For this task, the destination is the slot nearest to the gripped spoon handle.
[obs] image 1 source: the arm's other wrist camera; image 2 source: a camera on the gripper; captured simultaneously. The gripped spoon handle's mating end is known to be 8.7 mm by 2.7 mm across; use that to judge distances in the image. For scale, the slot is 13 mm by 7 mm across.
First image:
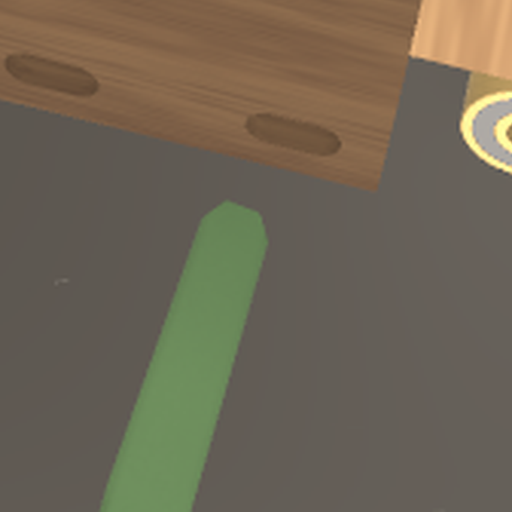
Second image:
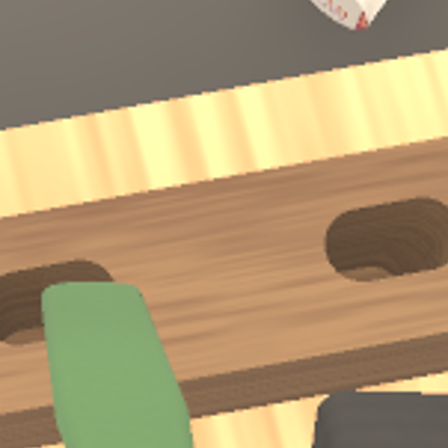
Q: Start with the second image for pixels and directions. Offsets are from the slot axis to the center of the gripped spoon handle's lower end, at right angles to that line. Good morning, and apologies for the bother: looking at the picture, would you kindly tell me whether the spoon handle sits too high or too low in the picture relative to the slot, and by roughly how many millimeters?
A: Too low, by 1.4 mm

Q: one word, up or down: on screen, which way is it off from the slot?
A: down

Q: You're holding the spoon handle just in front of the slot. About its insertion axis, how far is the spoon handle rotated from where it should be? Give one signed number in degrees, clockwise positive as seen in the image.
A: +10°

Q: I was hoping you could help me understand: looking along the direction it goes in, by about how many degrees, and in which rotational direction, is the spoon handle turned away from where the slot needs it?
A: 10° clockwise

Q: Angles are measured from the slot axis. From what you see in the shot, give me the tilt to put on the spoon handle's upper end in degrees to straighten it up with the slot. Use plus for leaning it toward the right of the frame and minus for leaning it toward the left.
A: -2°

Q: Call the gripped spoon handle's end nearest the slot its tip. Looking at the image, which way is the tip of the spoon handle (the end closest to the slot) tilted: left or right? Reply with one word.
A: left

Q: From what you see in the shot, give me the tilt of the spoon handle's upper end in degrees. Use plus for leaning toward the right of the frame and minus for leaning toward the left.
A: 2°

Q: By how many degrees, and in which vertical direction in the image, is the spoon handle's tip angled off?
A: 21° up

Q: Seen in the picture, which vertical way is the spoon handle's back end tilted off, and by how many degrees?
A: Down, 21°

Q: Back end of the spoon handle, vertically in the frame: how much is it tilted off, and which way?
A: 21°, down

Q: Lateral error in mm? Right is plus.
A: 3.8 mm
